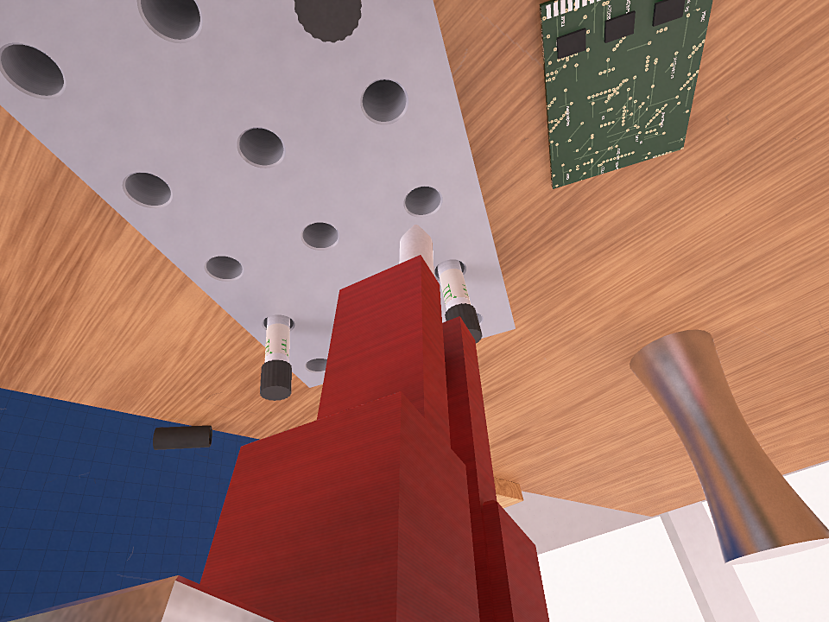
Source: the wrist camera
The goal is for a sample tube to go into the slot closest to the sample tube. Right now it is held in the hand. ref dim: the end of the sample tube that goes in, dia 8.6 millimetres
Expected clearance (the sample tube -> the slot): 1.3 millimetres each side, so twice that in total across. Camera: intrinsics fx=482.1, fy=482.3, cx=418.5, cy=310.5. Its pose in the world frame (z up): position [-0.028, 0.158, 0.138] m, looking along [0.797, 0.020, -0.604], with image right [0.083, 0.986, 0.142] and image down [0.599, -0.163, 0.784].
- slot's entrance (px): [423, 202]
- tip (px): [415, 227]
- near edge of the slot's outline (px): [420, 188]
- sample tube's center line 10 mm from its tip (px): [416, 248]
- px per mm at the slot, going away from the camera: 2.5
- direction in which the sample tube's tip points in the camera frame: [-0.01, -0.67, 0.74]
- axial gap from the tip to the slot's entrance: 19.5 mm
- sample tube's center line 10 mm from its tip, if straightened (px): [421, 253]
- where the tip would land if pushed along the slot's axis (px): [406, 183]
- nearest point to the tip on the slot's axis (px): [433, 246]

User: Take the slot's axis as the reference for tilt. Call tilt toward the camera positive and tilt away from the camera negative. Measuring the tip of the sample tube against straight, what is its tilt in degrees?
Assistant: -11°

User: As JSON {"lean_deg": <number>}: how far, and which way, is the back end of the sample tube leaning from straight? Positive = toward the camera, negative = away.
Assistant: {"lean_deg": 11}

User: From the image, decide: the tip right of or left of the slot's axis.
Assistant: left

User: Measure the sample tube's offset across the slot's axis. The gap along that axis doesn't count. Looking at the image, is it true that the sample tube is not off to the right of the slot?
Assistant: Yes

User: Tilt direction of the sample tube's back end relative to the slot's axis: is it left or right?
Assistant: left

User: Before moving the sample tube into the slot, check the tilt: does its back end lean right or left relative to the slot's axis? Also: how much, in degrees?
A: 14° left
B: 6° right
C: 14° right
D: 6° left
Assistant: D

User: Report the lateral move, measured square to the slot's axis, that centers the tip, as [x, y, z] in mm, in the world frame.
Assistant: [8.0, 4.3, 0.0]

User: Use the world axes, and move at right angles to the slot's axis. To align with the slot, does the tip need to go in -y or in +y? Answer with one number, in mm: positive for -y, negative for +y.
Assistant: -4.3

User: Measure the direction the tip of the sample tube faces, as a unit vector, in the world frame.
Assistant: [0.19, 0.11, -0.98]

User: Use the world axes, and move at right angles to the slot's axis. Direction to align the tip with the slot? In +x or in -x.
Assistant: +x

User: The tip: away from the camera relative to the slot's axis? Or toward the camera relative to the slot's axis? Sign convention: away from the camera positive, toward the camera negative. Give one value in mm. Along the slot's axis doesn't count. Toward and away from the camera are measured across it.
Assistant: -8.4

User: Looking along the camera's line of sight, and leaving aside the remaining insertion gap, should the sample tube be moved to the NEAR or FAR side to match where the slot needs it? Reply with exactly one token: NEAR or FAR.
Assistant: FAR
